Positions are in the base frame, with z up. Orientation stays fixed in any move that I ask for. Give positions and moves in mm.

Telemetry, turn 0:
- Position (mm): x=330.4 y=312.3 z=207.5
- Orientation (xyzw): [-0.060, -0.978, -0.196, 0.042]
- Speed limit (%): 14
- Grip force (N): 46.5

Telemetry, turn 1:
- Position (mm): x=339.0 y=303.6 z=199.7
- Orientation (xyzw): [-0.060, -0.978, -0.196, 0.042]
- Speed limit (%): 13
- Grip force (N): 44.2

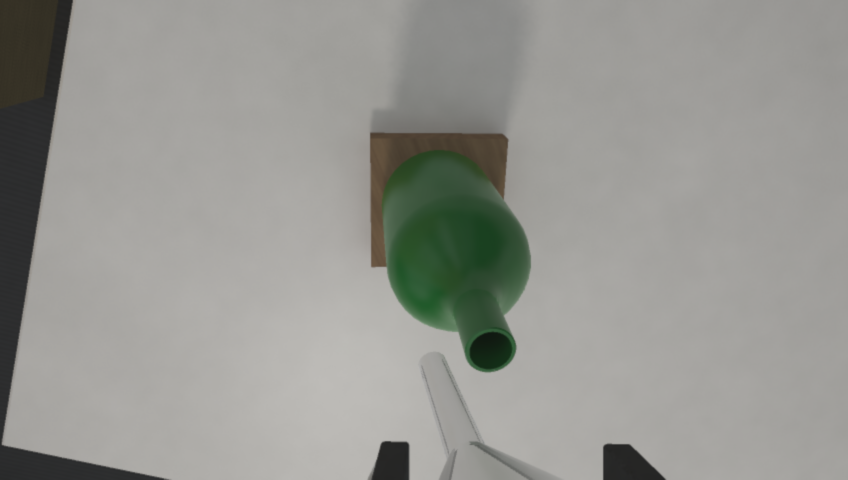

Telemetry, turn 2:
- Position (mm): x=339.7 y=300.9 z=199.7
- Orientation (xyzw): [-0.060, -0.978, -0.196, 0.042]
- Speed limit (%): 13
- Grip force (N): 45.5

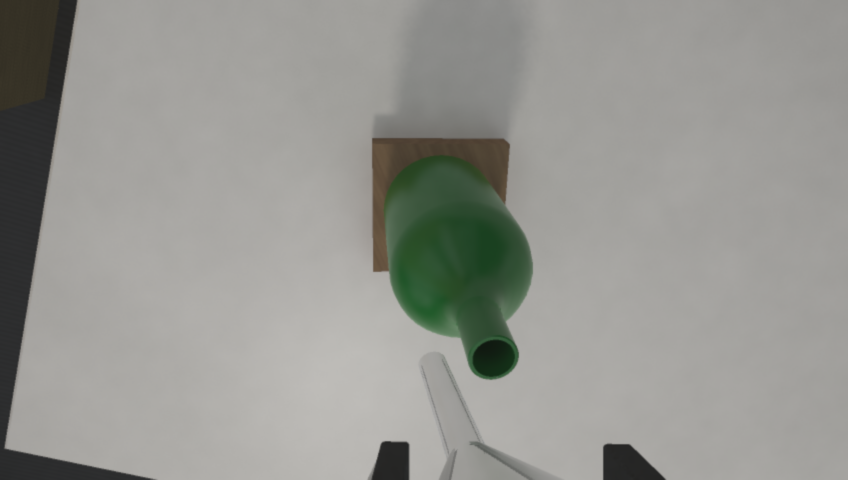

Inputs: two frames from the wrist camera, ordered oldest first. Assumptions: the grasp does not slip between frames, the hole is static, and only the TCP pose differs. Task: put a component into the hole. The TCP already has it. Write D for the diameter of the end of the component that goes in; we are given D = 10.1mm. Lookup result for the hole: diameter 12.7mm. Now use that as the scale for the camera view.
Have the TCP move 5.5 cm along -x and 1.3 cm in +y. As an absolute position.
x=284.7 y=313.9 z=199.7
